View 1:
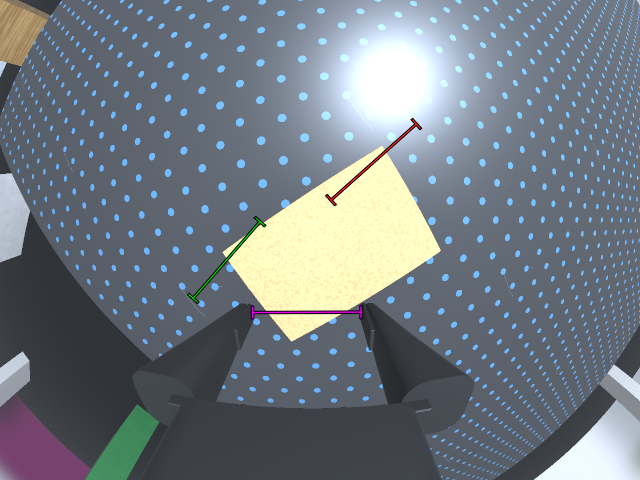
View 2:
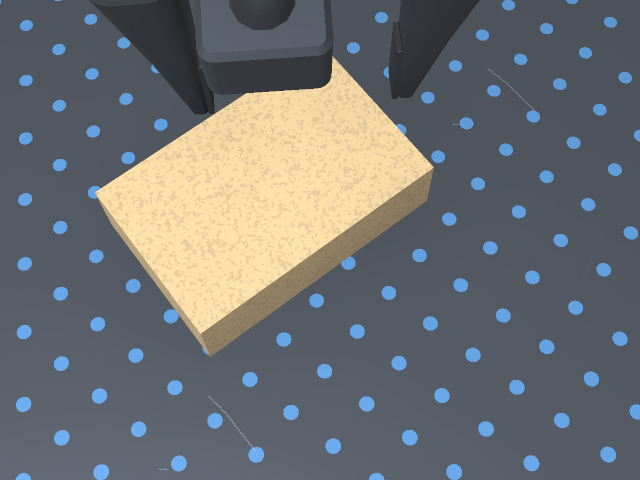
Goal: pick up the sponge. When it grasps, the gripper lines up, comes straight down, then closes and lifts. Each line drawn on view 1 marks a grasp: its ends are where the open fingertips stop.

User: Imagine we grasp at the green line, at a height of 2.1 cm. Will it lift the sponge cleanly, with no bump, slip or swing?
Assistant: No
